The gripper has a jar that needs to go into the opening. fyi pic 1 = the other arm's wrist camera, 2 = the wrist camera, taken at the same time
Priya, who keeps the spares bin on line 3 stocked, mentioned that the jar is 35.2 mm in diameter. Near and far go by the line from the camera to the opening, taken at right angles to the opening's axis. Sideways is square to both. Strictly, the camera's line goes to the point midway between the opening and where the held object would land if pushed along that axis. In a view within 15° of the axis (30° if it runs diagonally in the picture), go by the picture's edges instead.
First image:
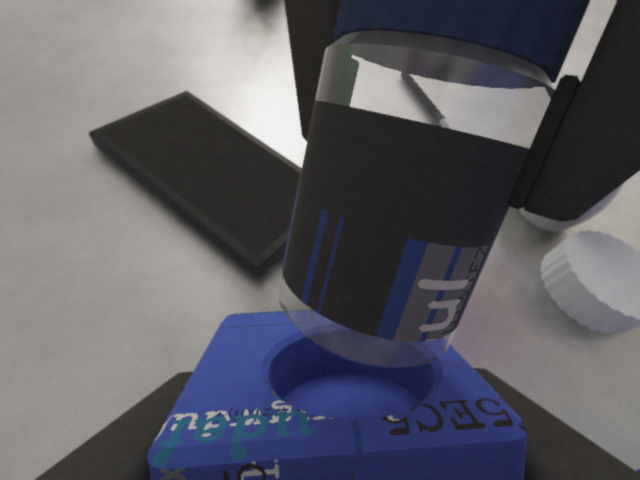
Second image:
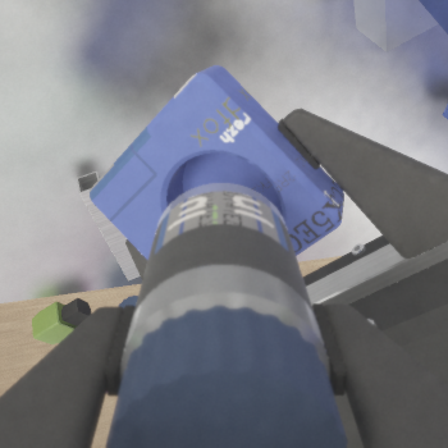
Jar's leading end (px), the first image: (360, 312)
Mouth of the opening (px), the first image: (349, 359)
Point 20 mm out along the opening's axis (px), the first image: (347, 272)
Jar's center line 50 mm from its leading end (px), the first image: (443, 41)
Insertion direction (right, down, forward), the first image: [0.04, 0.99, 0.17]
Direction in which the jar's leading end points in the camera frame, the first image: [-0.21, 0.91, 0.35]
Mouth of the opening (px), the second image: (220, 212)
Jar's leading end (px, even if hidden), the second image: (221, 240)
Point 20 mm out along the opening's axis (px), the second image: (196, 248)
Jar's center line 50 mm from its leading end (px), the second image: (225, 408)
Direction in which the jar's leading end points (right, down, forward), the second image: [0.02, -0.30, 0.95]
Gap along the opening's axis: 12.5 mm
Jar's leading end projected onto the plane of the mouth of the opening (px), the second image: (234, 218)
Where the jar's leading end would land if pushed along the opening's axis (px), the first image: (361, 368)
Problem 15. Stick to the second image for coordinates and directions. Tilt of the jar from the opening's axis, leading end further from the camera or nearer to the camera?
Further
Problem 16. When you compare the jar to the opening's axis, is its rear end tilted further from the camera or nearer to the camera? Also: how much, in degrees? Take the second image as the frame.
Nearer, 10 degrees
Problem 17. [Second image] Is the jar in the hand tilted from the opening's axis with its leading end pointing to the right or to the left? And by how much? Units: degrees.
Left, 15 degrees
